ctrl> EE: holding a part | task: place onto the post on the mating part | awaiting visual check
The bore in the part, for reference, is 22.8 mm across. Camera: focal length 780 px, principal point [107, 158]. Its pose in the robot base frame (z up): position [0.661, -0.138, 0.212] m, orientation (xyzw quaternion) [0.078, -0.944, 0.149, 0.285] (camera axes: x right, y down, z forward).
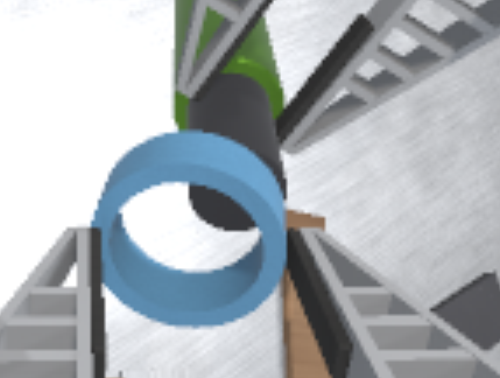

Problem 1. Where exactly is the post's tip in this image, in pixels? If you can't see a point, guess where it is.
[237, 191]
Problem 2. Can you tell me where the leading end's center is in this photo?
[191, 212]
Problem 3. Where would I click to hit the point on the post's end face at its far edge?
[239, 231]
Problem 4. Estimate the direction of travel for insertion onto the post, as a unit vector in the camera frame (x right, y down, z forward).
[0.08, -0.51, 0.85]
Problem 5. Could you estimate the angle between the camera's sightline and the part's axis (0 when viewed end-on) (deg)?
32
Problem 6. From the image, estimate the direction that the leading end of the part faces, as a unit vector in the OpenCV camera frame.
[0.18, -0.46, 0.87]
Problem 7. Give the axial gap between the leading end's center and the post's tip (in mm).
2
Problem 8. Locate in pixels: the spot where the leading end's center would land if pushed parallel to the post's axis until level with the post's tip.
[191, 206]
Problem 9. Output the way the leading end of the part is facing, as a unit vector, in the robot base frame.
[-0.49, -0.73, -0.47]
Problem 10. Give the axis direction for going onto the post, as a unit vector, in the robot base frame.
[-0.39, -0.77, -0.51]
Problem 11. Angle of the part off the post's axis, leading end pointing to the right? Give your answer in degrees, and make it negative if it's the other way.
5
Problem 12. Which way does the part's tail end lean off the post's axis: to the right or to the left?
left
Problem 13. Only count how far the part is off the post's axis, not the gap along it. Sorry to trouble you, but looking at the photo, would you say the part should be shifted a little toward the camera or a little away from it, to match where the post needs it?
toward
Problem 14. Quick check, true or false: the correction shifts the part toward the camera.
True
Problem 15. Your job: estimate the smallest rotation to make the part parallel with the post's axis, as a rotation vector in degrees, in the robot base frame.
[0, -4, 5]
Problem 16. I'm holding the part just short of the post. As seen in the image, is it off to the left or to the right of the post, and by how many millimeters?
To the left, 7 mm
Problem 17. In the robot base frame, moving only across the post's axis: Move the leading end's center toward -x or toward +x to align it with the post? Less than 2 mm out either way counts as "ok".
-x
